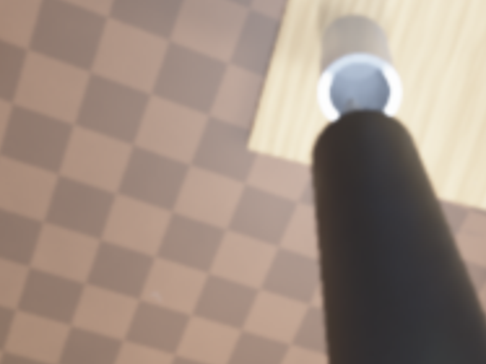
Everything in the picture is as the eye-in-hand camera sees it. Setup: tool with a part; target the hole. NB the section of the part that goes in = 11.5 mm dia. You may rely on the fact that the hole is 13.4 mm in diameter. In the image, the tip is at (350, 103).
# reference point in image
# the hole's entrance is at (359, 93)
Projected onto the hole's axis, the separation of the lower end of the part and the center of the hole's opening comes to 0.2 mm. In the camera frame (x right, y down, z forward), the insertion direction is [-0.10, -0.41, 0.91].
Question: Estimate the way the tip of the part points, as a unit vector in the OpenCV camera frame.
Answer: [-0.15, -0.39, 0.91]
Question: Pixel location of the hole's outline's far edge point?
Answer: (362, 123)
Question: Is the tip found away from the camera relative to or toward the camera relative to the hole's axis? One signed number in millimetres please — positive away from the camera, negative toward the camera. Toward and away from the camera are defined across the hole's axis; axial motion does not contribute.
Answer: 2
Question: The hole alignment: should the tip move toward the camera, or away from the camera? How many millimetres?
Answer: 2 mm toward
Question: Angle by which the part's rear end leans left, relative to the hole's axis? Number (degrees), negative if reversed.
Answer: -3
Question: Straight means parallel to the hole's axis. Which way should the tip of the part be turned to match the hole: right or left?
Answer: Right
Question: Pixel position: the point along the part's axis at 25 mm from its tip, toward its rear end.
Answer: (362, 150)
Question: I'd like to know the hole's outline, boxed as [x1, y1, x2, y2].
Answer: [327, 62, 392, 123]
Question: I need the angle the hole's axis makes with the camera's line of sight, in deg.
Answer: 20
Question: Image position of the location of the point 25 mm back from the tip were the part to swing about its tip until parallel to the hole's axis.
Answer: (355, 153)
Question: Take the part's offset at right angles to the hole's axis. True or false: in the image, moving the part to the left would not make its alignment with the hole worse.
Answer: False
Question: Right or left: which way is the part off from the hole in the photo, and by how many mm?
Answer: Left, 2 mm
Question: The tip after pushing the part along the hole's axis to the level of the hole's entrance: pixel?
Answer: (350, 102)
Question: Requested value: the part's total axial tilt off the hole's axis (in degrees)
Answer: 3
